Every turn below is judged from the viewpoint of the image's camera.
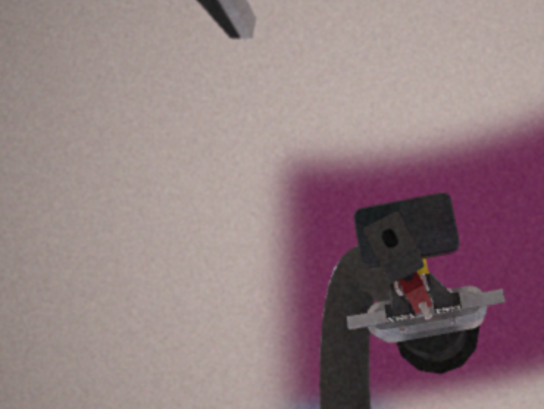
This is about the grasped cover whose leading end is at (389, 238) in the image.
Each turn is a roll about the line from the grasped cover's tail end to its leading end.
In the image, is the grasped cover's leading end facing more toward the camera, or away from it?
toward

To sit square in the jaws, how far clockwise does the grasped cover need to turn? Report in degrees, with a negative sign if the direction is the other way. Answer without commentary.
18
